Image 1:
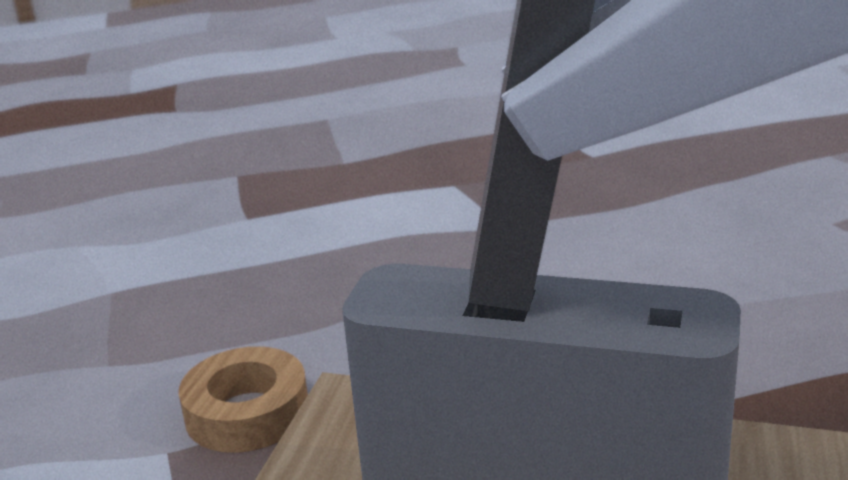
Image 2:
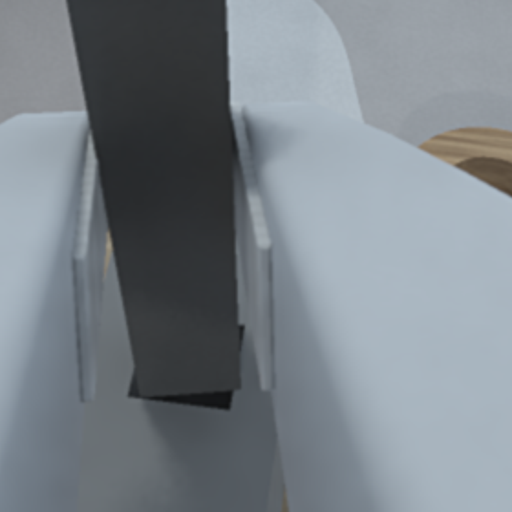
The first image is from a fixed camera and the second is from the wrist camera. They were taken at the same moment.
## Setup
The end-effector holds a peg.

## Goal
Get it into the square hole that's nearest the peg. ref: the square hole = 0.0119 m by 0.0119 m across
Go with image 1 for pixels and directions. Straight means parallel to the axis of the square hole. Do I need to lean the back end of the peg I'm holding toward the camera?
No.
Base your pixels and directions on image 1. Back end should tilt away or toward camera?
away
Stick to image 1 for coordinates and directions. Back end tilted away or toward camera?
toward
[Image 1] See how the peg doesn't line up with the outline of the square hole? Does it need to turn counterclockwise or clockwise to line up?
clockwise
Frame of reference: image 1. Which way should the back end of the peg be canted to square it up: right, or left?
It should be canted left.
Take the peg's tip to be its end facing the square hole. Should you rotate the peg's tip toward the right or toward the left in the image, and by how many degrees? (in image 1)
Toward the right, 10.9°
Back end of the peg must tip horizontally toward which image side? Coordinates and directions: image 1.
Left
